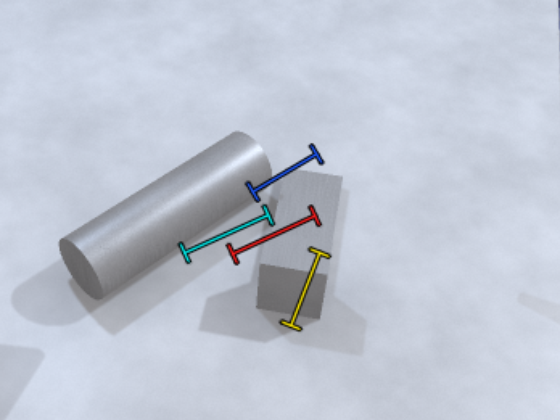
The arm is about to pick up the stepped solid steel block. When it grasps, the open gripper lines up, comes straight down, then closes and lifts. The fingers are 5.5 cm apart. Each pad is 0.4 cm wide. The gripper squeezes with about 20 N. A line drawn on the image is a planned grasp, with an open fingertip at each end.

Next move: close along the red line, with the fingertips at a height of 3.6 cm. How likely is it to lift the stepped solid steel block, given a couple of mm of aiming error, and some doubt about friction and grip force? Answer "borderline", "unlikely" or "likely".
unlikely
